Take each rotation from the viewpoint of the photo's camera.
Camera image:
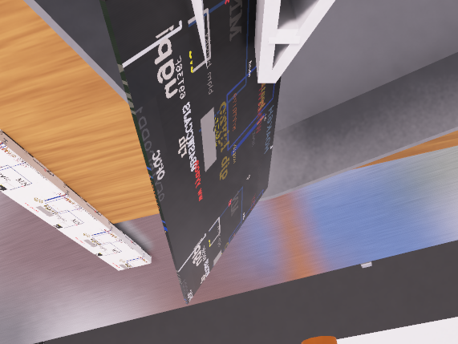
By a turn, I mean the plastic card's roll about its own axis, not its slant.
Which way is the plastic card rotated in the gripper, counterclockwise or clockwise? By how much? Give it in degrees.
clockwise, 30°
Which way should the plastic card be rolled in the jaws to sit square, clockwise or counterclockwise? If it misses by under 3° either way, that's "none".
counterclockwise
